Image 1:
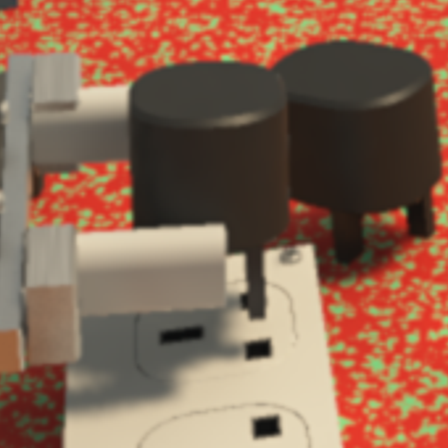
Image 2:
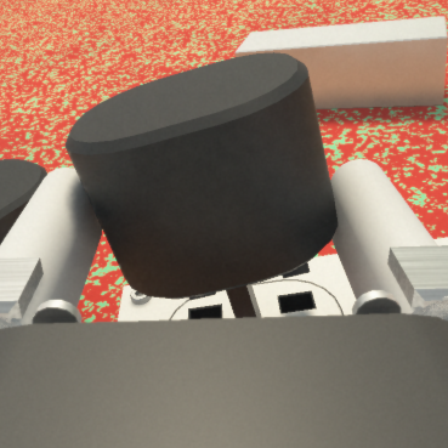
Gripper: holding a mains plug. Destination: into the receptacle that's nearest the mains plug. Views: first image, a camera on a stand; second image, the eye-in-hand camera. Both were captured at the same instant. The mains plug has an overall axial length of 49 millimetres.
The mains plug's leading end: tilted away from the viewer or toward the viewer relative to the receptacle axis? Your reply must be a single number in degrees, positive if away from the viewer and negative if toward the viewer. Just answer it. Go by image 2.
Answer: -6
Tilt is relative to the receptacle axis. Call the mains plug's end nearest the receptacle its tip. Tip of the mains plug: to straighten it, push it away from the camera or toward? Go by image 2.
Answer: Away
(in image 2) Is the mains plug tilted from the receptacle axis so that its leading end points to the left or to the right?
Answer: Right
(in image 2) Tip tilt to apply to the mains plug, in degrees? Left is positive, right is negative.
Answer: +6°
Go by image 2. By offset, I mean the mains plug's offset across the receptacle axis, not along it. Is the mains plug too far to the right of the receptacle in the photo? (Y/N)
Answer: Y
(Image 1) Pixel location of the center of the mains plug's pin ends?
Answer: (213, 298)
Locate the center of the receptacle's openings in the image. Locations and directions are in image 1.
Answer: (214, 330)
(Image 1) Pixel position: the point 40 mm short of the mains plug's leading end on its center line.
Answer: (208, 128)
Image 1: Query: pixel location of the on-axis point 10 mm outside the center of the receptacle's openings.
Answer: (209, 291)
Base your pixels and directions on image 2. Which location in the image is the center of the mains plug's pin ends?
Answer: (251, 309)
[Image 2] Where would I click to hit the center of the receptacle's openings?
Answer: (254, 338)
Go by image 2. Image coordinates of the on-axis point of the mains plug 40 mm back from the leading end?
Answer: (197, 141)
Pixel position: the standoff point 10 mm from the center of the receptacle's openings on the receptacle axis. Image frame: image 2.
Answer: (248, 306)
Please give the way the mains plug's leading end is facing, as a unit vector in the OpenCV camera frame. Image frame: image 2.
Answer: [0.28, 0.85, 0.45]
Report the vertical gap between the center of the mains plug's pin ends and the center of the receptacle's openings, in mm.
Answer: 8.4 mm
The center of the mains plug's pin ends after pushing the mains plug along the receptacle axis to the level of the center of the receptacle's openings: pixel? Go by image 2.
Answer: (256, 336)
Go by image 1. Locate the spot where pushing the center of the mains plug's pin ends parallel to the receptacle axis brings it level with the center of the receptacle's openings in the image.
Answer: (217, 331)
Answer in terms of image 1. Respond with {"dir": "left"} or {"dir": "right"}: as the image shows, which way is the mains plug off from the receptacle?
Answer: {"dir": "right"}
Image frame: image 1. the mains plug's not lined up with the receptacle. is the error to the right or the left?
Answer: to the right
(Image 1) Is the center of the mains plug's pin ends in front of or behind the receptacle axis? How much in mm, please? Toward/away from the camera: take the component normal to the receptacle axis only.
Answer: In front, 0.7 mm
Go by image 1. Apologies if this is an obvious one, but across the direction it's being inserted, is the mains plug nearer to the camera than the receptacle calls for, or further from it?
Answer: nearer
